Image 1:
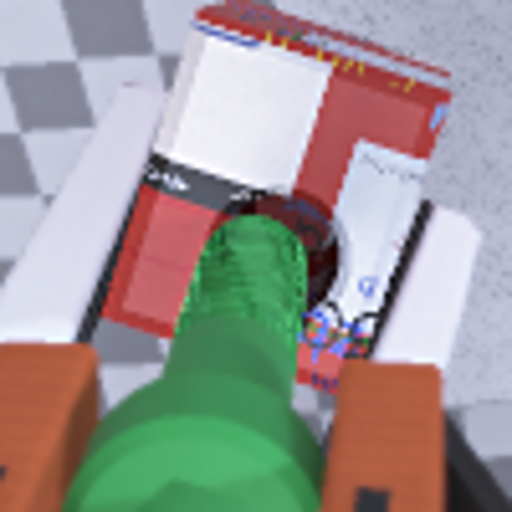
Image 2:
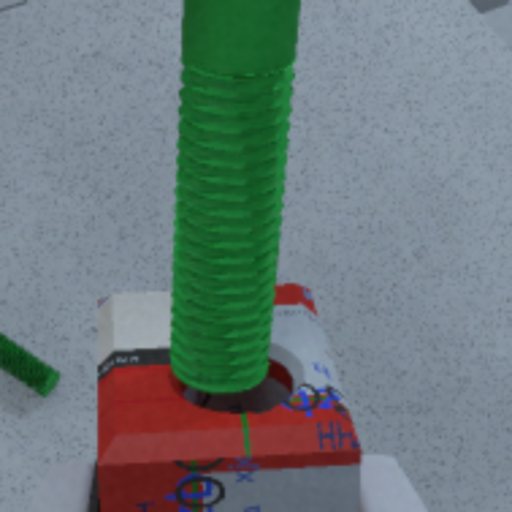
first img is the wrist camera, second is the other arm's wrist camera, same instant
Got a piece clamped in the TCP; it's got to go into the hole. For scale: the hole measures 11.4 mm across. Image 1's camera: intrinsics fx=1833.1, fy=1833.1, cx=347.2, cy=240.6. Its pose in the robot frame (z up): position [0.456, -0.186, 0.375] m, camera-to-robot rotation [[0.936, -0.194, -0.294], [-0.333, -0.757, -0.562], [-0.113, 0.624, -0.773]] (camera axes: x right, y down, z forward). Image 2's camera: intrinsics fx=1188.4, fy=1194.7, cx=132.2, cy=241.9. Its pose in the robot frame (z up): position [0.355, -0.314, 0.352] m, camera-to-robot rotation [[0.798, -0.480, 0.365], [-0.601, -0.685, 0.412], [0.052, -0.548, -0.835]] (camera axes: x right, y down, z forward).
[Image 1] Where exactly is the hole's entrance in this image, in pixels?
(277, 258)

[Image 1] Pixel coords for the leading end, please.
(253, 265)

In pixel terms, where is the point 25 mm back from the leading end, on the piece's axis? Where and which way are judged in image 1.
(235, 346)

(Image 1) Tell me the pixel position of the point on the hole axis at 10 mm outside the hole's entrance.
(268, 277)

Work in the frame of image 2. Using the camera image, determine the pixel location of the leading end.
(218, 365)

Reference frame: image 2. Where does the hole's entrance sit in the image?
(236, 373)

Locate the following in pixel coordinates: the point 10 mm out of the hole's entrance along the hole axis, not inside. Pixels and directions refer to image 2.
(235, 285)

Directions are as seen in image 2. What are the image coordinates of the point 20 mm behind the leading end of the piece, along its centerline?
(229, 185)

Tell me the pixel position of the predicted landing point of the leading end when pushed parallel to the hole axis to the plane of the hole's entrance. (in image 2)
(219, 380)

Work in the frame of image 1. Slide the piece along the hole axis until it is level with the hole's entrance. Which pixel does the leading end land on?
(255, 262)

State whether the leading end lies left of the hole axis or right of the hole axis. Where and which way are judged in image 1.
Left

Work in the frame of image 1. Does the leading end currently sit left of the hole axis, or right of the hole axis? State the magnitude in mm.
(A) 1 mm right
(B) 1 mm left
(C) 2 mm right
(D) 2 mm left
D

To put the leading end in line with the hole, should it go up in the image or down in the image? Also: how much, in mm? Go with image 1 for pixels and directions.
0 mm

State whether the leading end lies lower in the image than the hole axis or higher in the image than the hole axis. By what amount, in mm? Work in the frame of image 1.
0 mm

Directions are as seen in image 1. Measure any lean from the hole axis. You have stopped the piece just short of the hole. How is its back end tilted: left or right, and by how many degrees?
Right, 2°

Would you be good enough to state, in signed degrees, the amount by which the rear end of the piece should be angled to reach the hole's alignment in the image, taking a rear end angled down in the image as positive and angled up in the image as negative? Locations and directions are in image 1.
-5°

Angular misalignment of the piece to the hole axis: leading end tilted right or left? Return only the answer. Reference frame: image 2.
Left

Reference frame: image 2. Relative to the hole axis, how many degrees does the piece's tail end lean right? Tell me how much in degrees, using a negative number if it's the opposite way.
4
